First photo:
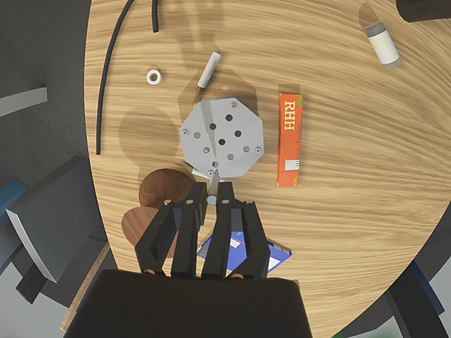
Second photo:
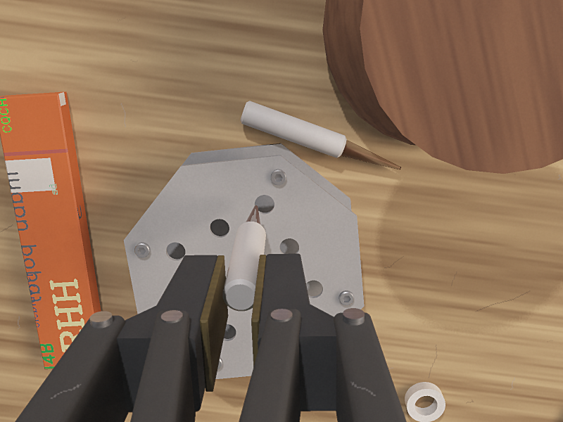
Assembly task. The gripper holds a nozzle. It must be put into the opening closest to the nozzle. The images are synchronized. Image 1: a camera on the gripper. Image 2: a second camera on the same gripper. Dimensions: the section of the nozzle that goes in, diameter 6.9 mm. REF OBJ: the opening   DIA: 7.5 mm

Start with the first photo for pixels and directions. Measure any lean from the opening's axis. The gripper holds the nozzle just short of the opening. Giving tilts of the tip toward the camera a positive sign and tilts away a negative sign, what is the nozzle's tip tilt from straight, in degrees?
-5°

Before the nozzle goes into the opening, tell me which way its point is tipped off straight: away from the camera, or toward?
Away

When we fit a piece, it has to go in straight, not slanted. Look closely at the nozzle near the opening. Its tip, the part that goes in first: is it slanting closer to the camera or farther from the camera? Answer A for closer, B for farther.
B

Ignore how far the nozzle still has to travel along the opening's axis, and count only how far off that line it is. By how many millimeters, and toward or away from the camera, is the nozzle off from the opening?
1.0 mm away from the camera.

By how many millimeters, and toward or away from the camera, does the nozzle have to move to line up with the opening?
1.0 mm toward the camera.

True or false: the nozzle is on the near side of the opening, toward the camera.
False

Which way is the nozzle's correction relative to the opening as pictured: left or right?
Left
